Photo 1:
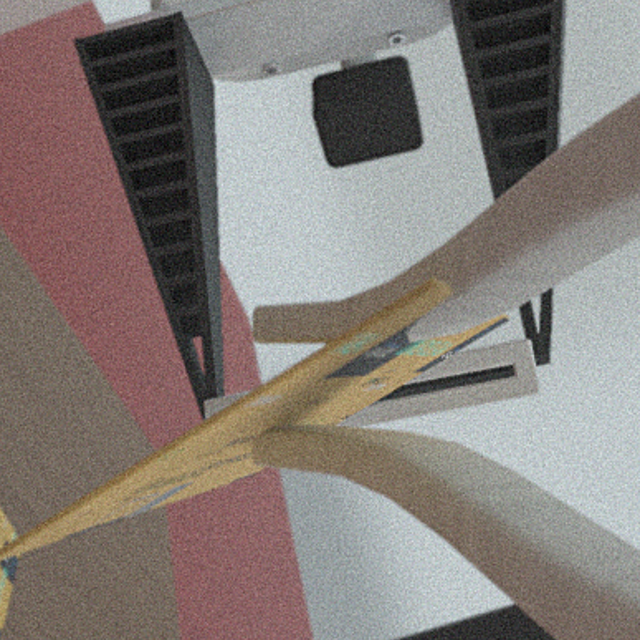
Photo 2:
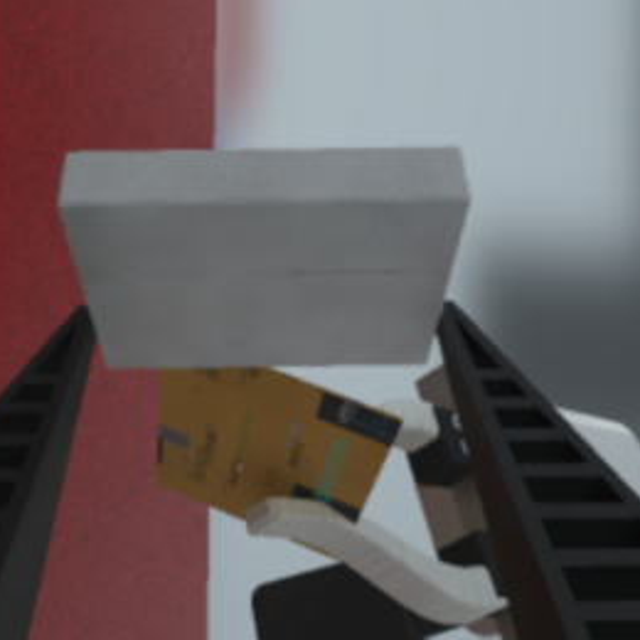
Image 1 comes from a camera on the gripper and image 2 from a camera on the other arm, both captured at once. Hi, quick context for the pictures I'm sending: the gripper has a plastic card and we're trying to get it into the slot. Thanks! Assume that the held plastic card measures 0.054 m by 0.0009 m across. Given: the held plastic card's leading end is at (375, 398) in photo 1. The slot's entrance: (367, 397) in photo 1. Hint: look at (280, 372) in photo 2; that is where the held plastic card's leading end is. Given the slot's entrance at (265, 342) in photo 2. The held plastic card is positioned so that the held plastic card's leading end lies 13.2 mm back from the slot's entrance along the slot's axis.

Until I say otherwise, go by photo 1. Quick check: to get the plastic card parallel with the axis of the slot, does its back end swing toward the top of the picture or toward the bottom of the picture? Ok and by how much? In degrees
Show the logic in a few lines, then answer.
Tip at (375, 398)
50 mm back along its center line: (298, 411)
If it were straight, that would be at (341, 419)
The difference has a component of 7.3 px toward the top of the picture
At about 7.69 px/mm, that's 7.3 / 7.69 = 0.9 mm
Its back end leans asin(0.9 / 50) = 1° that way, so its tip points toward the bottom of the picture
So: down, 1°
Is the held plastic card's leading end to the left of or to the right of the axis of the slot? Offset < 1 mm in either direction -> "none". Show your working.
Tip at (375, 398), slot at (367, 397)
Gap along the axis ≈ 13.2 mm
Pushed straight in, it lands at (381, 394)
Its miss has a component of 14.8 px to the right
Scale that way ≈ 5.29 px/mm
Offset = 14.8 / 5.29 = 2.8 mm
So: right
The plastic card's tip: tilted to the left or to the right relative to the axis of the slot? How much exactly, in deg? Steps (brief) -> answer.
Tip at (375, 398)
50 mm back along its center line: (298, 411)
If it were straight, that would be at (341, 419)
The difference has a component of 42.8 px to the left
At about 7.61 px/mm, that's 42.8 / 7.61 = 5.6 mm
Its back end leans asin(5.6 / 50) = 6° that way, so its tip points to the right
So: right, 6°
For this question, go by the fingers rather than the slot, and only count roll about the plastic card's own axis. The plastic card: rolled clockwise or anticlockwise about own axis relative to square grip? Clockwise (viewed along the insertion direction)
anticlockwise
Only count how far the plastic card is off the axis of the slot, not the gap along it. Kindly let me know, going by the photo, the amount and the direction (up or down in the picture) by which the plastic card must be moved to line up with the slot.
Down, 0.7 mm
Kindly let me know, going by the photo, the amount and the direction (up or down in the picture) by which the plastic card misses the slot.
Up, 0.7 mm
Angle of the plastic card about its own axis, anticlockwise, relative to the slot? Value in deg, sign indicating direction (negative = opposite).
20
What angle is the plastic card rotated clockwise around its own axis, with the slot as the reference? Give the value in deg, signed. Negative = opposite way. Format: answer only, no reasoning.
-20
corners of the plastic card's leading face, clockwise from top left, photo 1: (256, 467), (500, 319), (503, 324), (258, 471)
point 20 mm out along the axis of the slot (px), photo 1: (355, 404)
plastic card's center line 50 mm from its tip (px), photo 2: (258, 468)
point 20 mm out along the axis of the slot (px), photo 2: (266, 385)
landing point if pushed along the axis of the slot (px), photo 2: (280, 343)
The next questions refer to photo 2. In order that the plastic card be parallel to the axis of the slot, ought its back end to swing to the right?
yes
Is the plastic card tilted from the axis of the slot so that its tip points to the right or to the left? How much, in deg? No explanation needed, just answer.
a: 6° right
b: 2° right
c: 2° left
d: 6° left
a
